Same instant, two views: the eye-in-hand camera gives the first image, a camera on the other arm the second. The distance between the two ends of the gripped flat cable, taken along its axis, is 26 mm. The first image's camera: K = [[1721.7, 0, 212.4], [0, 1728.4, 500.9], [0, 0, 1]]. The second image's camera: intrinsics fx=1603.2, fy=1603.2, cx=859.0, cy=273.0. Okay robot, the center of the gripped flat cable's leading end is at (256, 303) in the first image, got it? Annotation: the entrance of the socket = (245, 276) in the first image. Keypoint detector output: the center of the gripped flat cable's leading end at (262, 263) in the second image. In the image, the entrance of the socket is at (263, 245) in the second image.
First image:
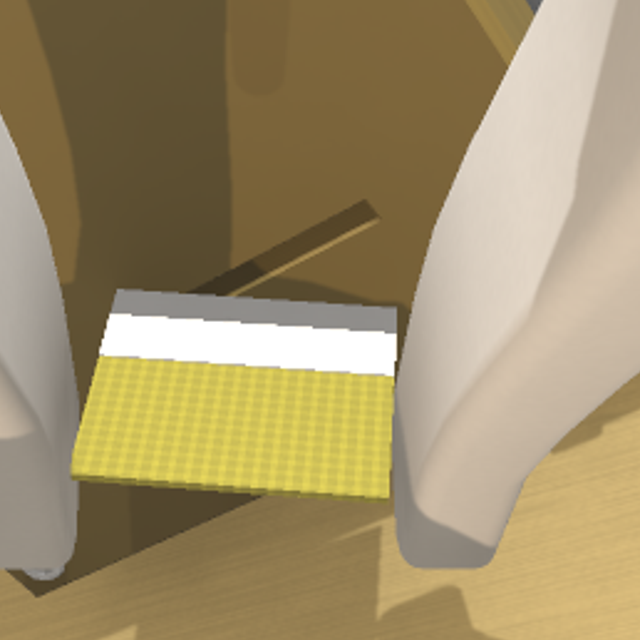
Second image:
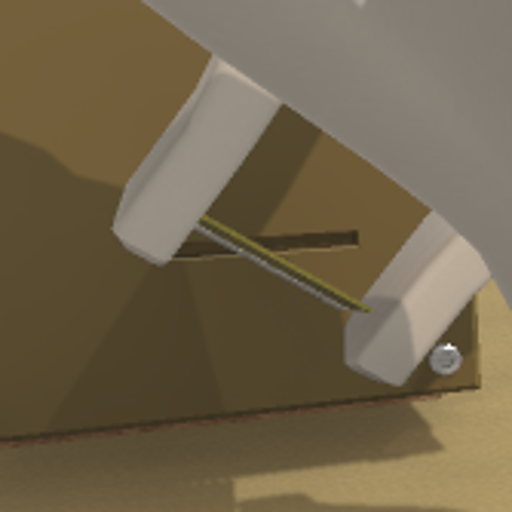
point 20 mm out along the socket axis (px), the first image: (237, 437)
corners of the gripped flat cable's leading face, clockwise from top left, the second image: (184, 215), (342, 303), (338, 309), (180, 221)
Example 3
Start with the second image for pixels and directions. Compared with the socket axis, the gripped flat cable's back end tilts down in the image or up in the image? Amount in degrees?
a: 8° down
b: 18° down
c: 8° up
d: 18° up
c
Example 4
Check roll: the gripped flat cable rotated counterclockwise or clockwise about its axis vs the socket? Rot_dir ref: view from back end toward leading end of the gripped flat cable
clockwise
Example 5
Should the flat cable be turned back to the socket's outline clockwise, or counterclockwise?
counterclockwise
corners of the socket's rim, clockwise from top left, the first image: (121, 330), (364, 202), (377, 219), (134, 344)
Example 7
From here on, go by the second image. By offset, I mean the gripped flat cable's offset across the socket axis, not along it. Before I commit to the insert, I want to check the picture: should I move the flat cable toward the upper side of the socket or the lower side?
Move it toward the upper side in the picture.
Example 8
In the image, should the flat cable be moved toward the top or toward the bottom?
Top
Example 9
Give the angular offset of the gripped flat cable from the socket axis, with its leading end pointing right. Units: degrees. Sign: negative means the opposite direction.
-1
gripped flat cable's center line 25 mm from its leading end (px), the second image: (285, 262)
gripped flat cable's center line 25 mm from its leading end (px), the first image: (227, 482)
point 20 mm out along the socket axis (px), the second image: (280, 263)
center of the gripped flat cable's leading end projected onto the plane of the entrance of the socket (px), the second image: (262, 262)
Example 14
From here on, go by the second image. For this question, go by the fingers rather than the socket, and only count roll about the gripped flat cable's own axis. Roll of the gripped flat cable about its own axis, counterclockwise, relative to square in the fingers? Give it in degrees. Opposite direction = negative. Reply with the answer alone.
-1
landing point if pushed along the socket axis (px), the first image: (256, 296)
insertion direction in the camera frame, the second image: [-0.44, -0.14, 0.89]
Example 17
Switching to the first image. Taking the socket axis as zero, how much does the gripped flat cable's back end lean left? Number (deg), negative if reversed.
4
